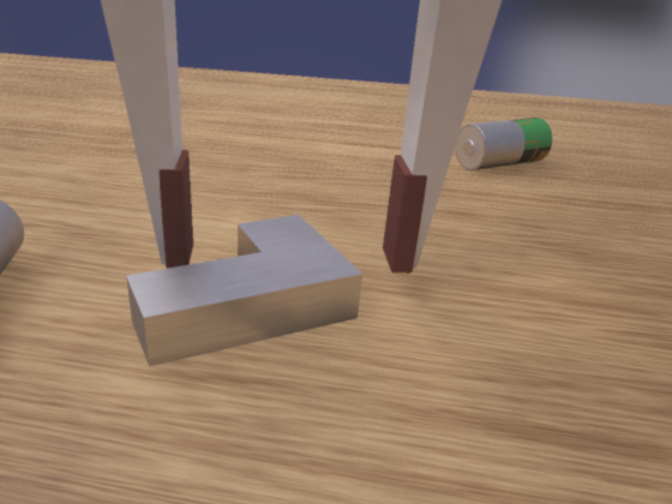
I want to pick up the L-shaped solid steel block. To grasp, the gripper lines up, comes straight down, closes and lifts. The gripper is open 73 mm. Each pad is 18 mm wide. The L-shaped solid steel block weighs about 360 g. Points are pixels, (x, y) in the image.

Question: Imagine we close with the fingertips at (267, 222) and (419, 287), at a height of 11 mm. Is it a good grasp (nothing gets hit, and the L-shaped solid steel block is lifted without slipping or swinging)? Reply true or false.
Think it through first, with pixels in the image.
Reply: Way in: clear.
The fingers overlap it by 7 mm from their tips.
They meet a corner or a slope.
That's too steep for friction to hold.
Answer: false
